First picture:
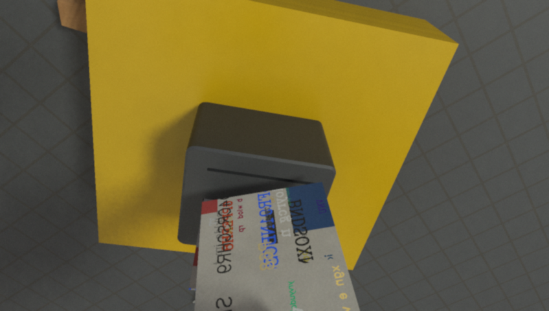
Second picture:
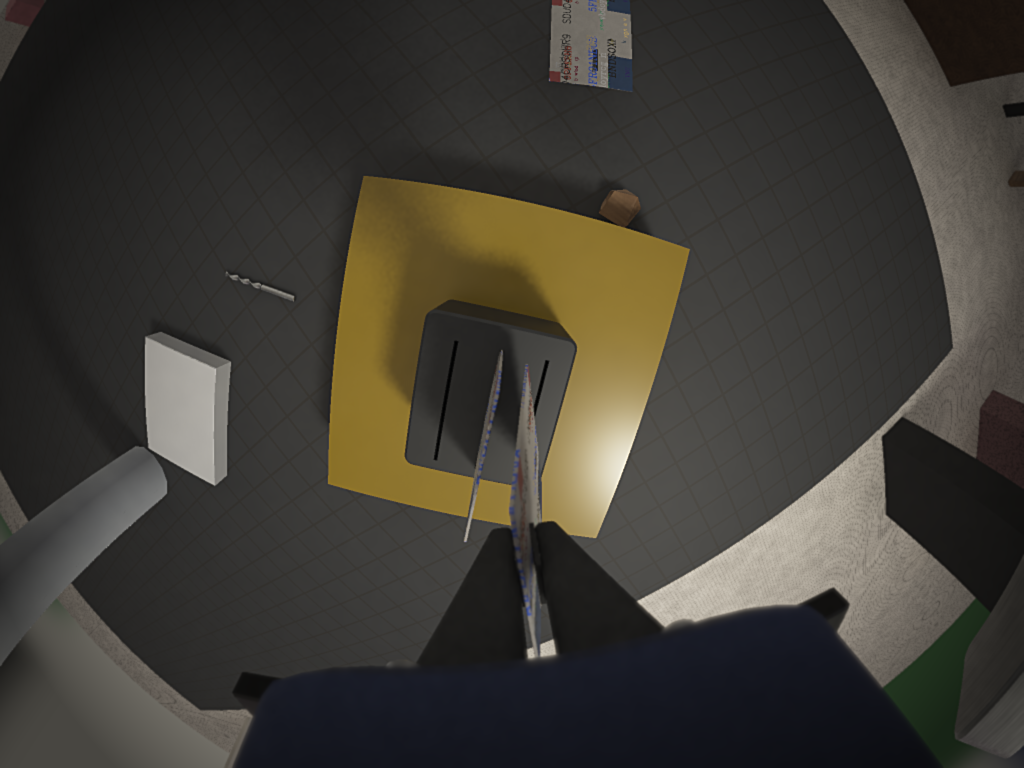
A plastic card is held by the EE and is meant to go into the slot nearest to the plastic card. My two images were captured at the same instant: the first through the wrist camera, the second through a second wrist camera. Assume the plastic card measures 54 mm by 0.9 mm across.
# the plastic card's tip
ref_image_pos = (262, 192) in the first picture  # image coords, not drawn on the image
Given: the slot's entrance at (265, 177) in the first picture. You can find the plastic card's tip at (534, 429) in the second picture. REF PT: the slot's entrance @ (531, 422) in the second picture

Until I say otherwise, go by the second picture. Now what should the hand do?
Tilt the plastic card's back end 4° right and 2° toward the camera, pivoting on its tip. Turn it 20° clockwise, as seen from its back end. Move the plastic card 0.8 mm left and 1.7 mm away from the camera. Then push it straight in.
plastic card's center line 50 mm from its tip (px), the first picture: (272, 291)
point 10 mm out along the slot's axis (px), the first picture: (266, 190)
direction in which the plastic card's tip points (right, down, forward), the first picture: [-0.10, -0.61, 0.79]
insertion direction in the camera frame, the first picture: [-0.04, -0.55, 0.83]
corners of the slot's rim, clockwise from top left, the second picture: (545, 361), (549, 362), (519, 476), (515, 475)
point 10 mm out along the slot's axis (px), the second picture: (532, 431)
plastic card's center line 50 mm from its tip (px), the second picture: (531, 507)
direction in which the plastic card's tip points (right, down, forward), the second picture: [0.06, -0.34, 0.94]
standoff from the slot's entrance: 11.8 mm
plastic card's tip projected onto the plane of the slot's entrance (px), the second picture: (533, 418)
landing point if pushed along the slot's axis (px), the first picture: (261, 176)
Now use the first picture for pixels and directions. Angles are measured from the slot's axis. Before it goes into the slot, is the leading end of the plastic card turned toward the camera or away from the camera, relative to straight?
toward
